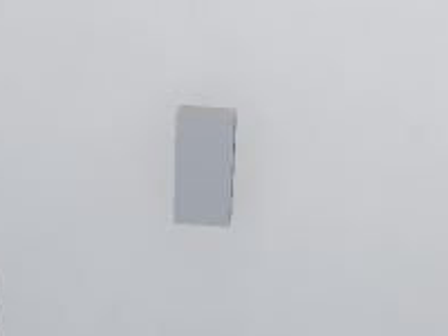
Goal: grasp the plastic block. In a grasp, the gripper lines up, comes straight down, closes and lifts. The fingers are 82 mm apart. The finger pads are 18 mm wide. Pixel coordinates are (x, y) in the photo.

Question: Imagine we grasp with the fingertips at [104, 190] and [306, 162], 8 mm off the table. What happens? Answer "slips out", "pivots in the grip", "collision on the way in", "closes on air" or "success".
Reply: success
